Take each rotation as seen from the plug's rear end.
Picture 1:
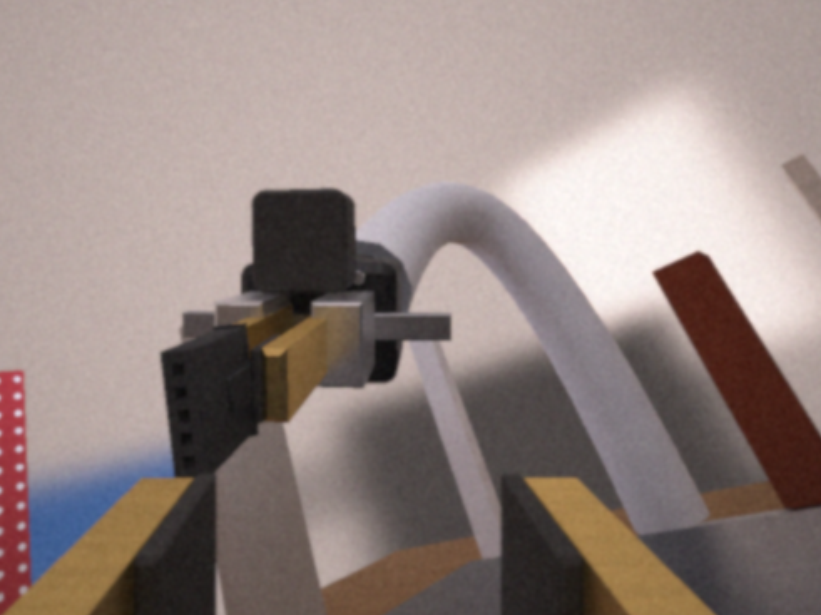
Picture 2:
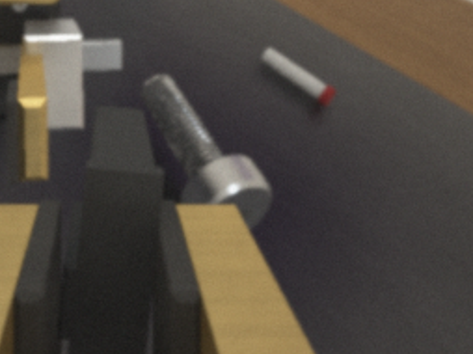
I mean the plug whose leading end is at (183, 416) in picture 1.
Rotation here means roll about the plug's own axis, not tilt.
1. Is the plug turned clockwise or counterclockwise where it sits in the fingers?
clockwise
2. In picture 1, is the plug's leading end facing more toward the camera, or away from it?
toward
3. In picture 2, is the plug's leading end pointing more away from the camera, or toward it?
away
